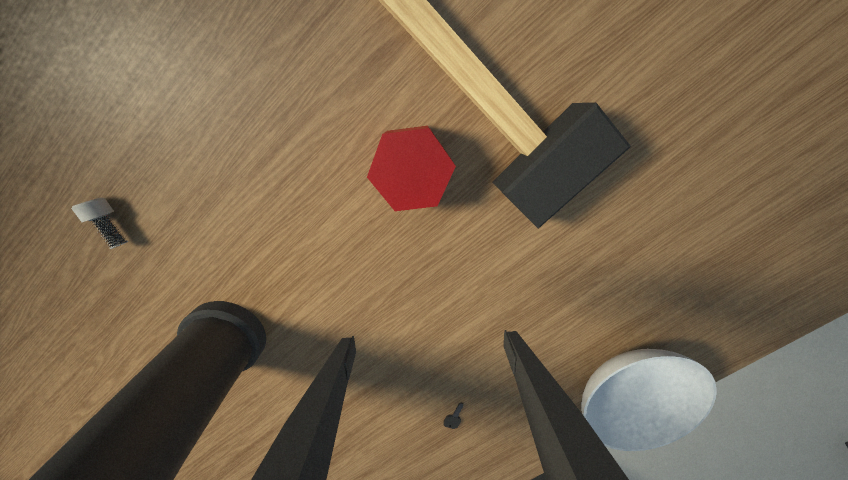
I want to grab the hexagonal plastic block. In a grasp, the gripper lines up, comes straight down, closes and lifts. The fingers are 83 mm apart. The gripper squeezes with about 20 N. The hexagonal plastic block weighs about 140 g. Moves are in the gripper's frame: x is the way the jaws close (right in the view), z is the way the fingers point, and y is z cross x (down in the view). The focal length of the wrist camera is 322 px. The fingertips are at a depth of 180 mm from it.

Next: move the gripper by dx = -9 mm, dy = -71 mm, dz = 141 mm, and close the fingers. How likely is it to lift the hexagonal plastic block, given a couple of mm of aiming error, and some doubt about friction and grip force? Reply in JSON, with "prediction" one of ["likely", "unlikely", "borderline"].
{"prediction": "likely"}

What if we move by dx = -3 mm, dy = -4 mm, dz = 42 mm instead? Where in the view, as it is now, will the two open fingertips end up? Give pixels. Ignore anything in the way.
(361, 296) and (484, 292)

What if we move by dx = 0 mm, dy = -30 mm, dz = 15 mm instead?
(353, 283) and (500, 278)
